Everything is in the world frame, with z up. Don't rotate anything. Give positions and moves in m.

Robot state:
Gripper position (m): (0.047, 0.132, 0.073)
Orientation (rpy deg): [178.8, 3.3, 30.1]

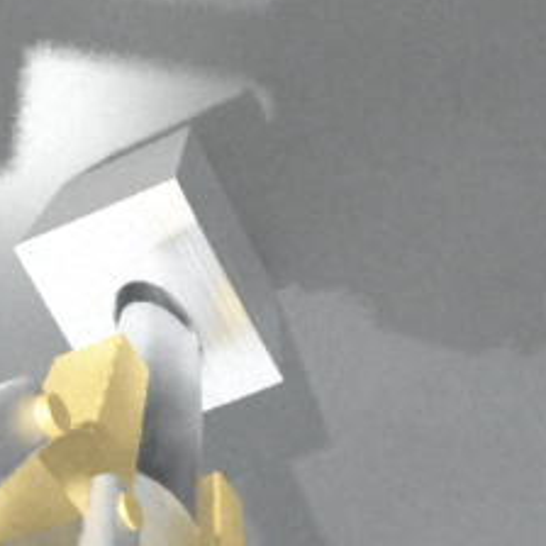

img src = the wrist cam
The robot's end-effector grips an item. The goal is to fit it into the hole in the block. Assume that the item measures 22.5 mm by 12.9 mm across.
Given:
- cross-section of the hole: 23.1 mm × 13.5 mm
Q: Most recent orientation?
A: [178.8, 3.3, 30.1]
